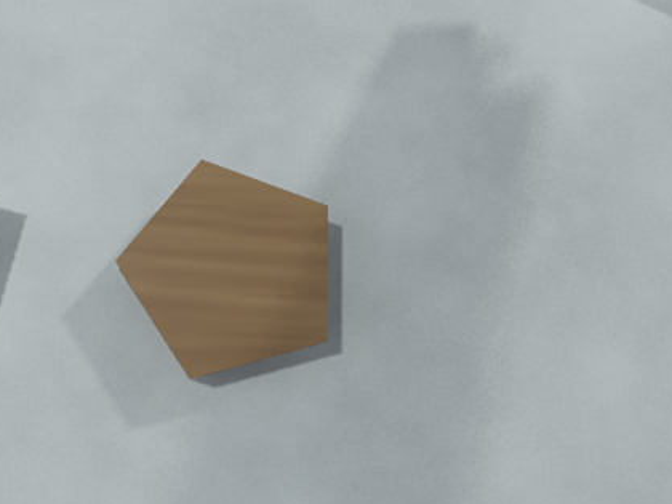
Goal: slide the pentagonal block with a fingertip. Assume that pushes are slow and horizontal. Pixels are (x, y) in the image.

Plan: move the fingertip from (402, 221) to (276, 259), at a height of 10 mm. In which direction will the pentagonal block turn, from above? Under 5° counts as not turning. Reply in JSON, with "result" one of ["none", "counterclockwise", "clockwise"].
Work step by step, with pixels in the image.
In the image, it goes mostly left.
The center of mass is at (230, 272).
The push's line passes through the center of mass.
Pushing left, through the center of mass, slides it with almost no turn.
Answer: {"result": "none"}
